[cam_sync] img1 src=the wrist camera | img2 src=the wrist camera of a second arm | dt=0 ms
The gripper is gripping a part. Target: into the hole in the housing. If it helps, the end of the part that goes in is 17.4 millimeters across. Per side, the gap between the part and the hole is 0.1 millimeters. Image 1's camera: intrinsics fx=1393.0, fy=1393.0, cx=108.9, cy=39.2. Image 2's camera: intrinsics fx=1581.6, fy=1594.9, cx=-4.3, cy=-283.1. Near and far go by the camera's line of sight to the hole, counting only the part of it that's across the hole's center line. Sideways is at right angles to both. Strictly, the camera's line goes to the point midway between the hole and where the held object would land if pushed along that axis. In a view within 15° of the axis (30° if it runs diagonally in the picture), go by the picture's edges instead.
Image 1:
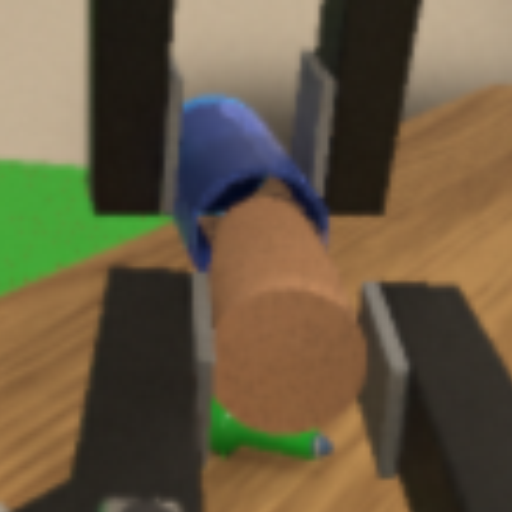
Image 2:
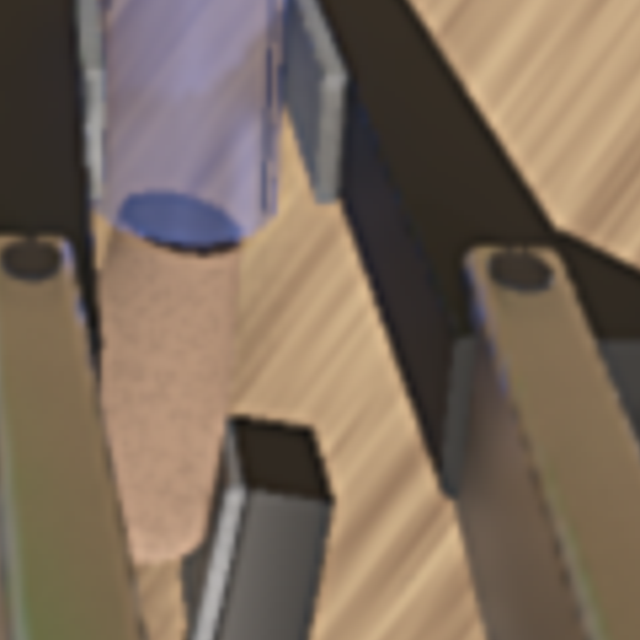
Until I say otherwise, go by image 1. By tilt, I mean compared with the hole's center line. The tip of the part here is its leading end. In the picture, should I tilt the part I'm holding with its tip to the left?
Yes
